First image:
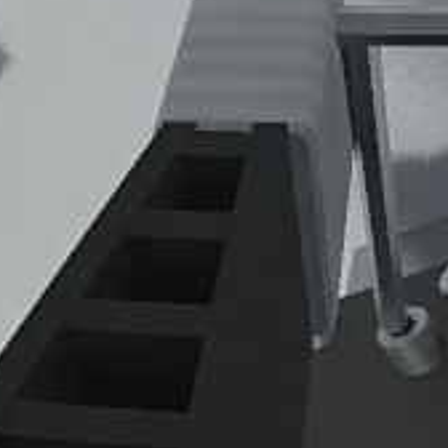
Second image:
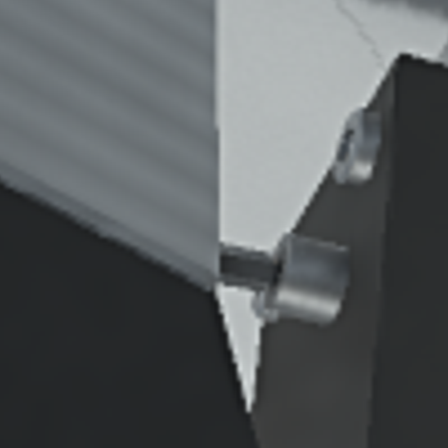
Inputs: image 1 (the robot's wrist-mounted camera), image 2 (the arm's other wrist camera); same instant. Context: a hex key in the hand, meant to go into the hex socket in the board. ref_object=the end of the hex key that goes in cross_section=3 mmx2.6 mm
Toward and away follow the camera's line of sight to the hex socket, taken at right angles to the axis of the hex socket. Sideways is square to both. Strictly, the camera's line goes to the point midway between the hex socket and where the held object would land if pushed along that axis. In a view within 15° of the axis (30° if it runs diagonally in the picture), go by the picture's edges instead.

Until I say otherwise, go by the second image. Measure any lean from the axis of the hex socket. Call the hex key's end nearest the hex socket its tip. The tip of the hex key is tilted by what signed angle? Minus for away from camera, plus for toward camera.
-34°
